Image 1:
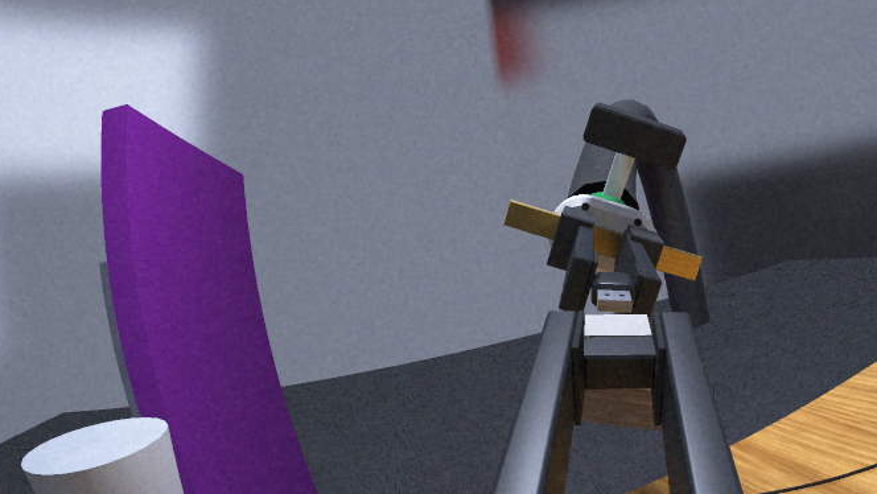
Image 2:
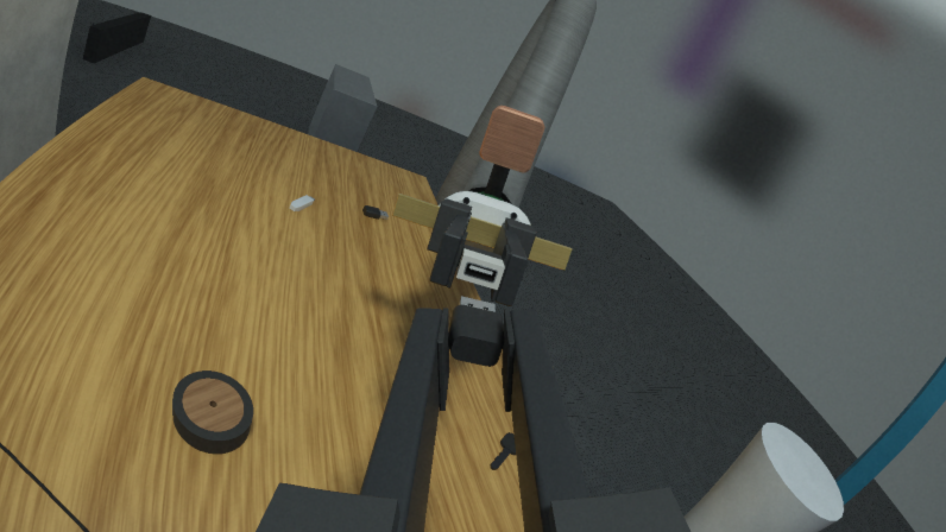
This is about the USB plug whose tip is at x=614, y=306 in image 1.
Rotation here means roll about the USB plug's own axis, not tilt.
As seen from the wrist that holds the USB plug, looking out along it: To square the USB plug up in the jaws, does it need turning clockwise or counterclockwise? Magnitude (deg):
Counterclockwise, 14 degrees

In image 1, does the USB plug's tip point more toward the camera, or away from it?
Toward

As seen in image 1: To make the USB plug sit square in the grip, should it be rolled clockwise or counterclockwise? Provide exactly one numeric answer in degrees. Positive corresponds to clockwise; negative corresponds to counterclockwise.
14

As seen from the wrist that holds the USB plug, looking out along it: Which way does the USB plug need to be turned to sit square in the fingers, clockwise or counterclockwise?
Counterclockwise

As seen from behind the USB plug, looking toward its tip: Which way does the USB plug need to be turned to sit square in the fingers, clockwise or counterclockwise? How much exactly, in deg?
Counterclockwise, 14 degrees
